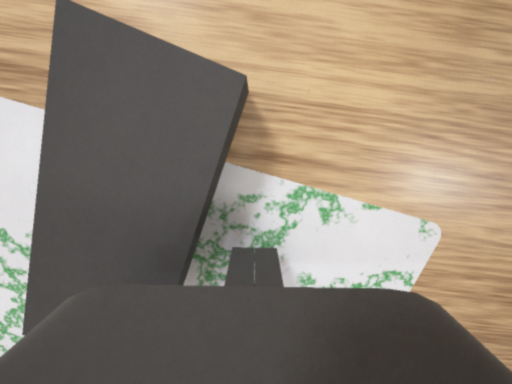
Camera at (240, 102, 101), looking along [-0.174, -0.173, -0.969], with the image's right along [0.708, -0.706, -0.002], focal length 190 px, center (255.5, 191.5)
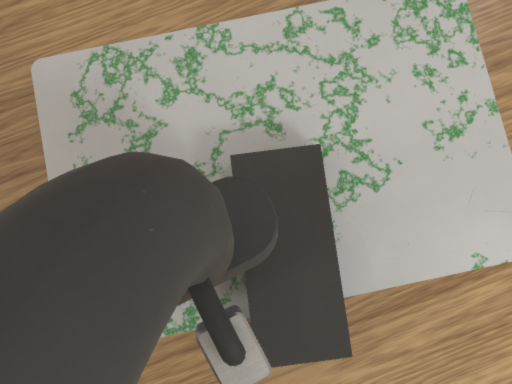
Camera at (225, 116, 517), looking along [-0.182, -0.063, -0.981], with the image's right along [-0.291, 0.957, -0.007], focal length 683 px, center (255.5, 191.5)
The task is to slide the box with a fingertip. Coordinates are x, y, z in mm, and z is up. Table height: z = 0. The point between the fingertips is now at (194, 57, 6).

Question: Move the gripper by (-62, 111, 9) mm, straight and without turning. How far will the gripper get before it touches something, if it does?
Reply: About 19 mm
